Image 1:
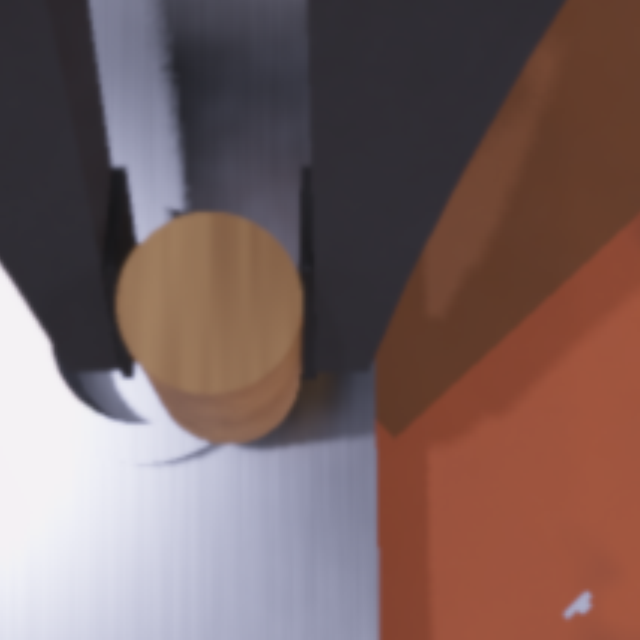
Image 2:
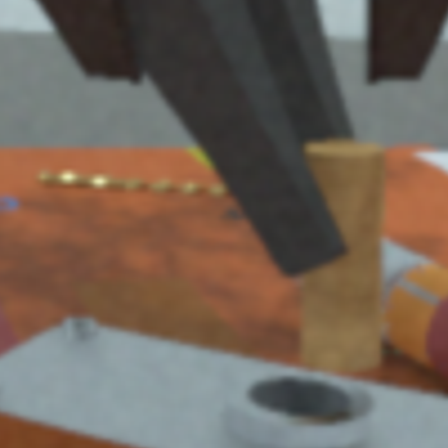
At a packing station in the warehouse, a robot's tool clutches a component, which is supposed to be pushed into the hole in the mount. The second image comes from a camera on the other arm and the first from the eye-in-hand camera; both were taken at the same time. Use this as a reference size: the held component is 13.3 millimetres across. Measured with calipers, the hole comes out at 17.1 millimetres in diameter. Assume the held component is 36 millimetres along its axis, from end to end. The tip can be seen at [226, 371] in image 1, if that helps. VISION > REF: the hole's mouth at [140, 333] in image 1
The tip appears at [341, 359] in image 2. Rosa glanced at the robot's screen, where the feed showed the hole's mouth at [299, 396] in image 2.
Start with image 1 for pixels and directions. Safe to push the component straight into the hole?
Not yet. Tilt the component's back end 5° down in the image, pivoting on its tip. Move the component 8.4 mm left and 3.9 mm up in the image. Then guide it straight in.
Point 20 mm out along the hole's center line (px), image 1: [113, 314]
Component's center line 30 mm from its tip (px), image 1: [212, 315]
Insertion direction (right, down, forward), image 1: [0.00, 0.08, 1.00]
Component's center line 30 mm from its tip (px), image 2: [343, 182]
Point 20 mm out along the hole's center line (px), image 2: [308, 280]
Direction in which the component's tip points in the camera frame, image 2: [-0.02, 1.00, 0.09]
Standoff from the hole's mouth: 4.6 mm
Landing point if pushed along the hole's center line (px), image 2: [339, 384]
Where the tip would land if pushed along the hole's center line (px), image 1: [230, 374]
